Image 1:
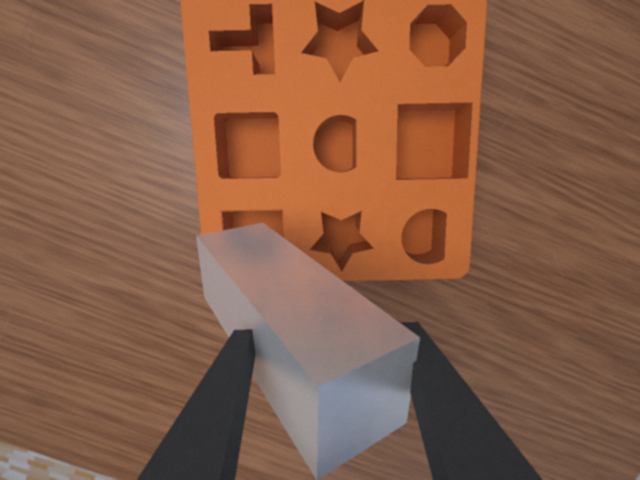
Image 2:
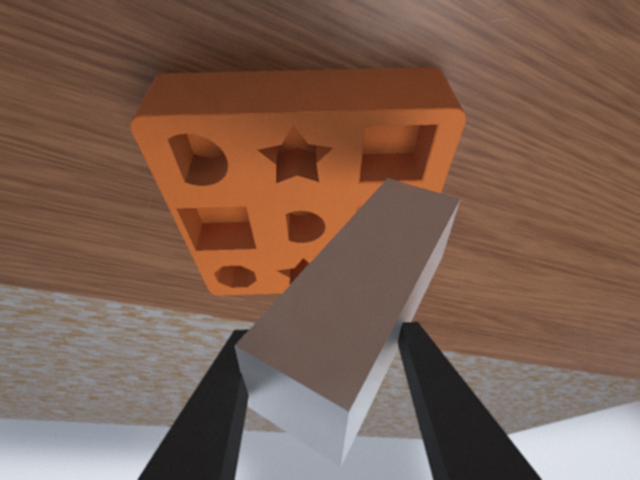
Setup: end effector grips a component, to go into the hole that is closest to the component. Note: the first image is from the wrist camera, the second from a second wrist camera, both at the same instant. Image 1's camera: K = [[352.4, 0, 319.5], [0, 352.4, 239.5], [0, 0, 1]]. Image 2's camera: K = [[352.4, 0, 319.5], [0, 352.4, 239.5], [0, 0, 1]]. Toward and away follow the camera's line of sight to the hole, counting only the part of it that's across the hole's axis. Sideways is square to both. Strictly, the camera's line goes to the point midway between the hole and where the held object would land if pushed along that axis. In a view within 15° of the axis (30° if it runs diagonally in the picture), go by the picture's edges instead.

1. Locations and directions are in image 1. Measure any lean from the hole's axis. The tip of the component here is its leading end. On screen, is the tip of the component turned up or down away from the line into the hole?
up
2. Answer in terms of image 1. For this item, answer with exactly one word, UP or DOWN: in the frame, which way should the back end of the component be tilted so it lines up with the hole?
UP
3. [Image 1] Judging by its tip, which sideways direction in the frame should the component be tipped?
Right
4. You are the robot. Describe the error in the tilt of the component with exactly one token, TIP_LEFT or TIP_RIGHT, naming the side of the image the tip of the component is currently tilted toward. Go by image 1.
TIP_LEFT
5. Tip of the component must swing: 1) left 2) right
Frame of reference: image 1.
2
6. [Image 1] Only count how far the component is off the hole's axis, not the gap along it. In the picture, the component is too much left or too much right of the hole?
Too much left
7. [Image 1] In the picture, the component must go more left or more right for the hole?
More right
